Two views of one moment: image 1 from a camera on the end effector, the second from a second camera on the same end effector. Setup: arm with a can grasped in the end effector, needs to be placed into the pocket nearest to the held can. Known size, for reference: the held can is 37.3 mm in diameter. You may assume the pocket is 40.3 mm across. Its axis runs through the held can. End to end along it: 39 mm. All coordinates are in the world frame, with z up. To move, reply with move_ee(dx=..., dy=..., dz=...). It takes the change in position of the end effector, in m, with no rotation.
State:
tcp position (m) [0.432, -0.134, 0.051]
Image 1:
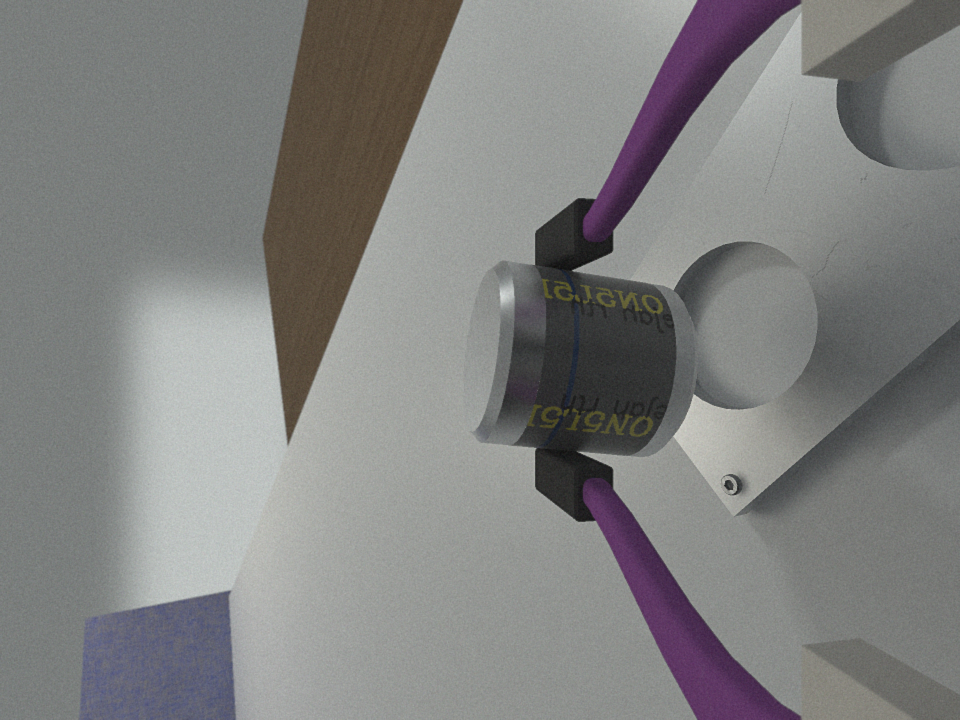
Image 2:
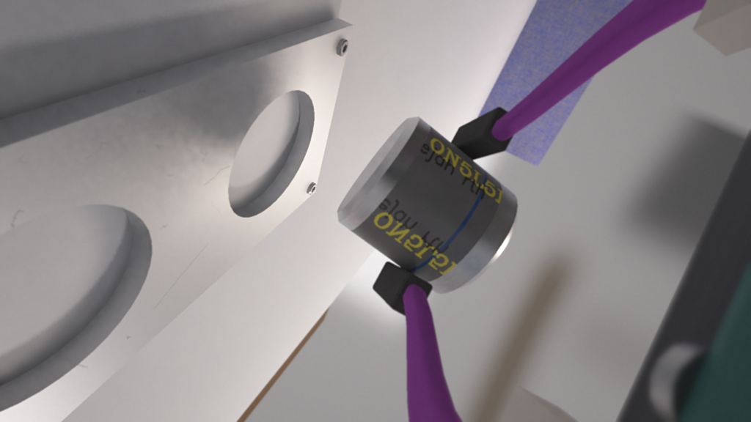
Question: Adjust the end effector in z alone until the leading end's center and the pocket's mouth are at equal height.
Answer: move_ee(dx=0.000, dy=0.000, dz=-0.026)
